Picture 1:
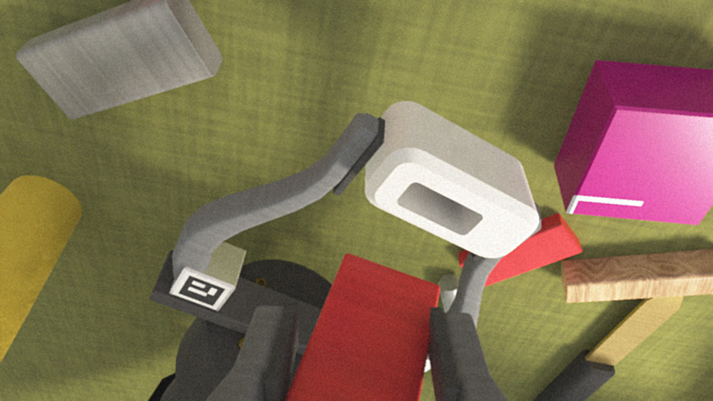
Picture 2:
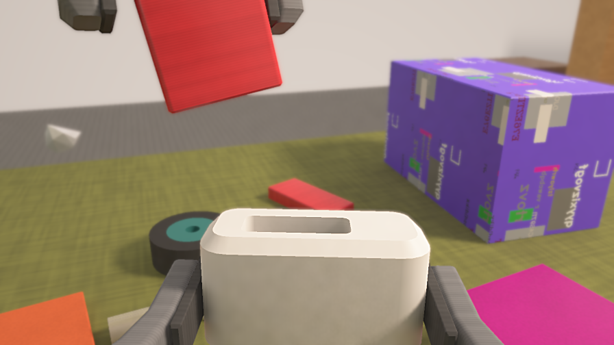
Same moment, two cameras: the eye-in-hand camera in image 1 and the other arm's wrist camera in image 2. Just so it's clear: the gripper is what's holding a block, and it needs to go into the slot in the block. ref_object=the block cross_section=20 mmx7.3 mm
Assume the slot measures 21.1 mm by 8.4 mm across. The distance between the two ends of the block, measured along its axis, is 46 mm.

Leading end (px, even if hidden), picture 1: [388, 279]
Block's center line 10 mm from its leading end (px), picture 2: [210, 40]
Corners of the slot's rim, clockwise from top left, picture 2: [246, 215], [349, 217], [351, 234], [239, 231]
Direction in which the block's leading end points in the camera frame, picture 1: [0.25, -0.57, 0.78]
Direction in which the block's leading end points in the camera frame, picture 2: [0.21, 0.93, 0.31]
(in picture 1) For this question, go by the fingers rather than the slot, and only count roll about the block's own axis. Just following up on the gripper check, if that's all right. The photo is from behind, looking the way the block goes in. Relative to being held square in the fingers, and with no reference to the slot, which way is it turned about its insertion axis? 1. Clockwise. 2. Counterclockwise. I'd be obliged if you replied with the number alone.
1
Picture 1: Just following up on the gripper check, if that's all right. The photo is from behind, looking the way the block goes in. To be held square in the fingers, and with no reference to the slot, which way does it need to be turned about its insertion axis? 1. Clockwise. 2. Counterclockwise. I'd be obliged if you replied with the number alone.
2
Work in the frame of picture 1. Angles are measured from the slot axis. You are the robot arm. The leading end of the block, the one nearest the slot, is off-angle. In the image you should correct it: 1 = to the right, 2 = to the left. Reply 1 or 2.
2
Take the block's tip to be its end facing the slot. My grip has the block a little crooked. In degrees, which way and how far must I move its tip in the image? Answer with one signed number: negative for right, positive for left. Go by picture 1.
12°
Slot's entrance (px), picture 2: [296, 224]
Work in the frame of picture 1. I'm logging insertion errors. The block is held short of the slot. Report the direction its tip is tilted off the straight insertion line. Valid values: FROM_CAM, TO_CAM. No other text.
FROM_CAM
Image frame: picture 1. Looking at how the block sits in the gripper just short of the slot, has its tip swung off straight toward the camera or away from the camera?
Its tip has swung 6° away from the camera.
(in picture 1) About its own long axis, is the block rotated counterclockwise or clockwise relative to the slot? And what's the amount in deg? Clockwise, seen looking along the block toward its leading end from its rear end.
18° counterclockwise
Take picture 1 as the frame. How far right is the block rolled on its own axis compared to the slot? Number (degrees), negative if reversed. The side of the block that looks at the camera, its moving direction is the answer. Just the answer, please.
-18
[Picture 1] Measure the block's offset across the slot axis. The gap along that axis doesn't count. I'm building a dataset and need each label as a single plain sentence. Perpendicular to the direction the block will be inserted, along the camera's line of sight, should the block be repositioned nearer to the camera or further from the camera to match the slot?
It should be repositioned further from the camera.
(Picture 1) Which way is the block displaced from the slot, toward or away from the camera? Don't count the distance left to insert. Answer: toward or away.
toward
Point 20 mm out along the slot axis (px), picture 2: [297, 123]
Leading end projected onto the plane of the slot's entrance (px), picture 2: [230, 230]
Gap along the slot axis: 25.0 mm
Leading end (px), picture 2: [225, 98]
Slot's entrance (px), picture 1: [440, 209]
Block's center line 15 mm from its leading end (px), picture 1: [371, 336]
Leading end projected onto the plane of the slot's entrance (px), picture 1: [387, 198]
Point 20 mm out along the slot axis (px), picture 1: [447, 272]
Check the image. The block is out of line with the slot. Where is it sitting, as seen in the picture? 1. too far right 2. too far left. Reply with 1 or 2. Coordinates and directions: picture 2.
2
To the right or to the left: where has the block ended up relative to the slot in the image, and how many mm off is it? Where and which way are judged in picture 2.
To the left, 12.8 mm
